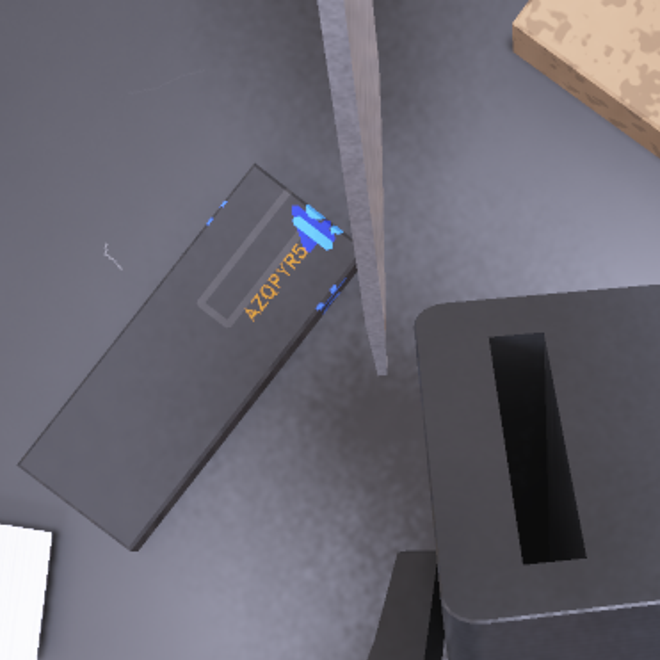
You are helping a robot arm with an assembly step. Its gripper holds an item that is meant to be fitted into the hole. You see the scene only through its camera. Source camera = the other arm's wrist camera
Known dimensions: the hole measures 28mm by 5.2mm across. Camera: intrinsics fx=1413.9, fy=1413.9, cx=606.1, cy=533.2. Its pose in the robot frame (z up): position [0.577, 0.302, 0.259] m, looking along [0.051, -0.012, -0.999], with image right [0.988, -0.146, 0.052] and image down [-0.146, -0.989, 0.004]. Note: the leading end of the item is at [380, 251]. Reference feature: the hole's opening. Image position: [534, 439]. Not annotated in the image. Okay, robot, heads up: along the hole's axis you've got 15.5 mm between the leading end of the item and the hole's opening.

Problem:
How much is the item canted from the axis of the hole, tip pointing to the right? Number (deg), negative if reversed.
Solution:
-1

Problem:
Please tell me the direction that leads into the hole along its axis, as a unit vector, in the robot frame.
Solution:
[-0.07, -0.66, -0.75]

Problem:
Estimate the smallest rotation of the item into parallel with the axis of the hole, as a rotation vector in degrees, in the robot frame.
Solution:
[-17, 0, 2]

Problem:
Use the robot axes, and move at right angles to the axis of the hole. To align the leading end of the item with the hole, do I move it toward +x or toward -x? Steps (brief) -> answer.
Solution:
Move to the right ≈ 11.5 mm, along [1.00, -0.06, -0.04]
Move further from the camera ≈ -7.5 mm, along [0.02, 0.75, -0.66]
x: 11.5 × 1.0 + -7.5 × 0.02 = 11.4 mm
Final answer: +x

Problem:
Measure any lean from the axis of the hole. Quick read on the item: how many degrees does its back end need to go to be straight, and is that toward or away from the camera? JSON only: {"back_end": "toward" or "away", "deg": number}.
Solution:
{"back_end": "away", "deg": 17}

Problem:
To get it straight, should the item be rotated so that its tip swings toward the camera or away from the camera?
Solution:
Toward the camera

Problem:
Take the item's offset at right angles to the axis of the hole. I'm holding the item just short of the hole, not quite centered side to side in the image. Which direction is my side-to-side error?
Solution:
Leftward.

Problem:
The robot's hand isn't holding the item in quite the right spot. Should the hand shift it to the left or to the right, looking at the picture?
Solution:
It should shift it to the right.

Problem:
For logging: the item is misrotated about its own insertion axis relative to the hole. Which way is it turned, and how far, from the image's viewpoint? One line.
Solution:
clockwise 3 degrees

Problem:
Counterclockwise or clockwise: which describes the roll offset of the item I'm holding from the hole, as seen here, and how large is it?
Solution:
Clockwise, 3°.

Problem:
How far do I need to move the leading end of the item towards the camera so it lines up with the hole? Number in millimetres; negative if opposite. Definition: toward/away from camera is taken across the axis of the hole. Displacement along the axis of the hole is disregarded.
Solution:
7.5

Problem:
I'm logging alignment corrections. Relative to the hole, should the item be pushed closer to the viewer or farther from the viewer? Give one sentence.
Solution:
It should be pushed closer to the viewer.

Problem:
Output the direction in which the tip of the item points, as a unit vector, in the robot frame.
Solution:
[-0.09, -0.40, -0.91]

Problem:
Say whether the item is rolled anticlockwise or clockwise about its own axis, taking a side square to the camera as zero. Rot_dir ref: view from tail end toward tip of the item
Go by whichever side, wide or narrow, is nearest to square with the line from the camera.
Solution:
clockwise
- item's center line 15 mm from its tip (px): [365, 128]
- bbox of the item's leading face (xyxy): [373, 136, 386, 375]
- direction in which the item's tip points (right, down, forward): [-0.08, 0.41, 0.91]
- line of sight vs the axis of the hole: 45 degrees
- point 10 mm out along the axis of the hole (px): [531, 352]
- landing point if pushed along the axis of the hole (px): [398, 390]
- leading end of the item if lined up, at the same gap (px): [529, 300]
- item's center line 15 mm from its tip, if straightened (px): [358, 86]
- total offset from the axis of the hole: 13.8 mm
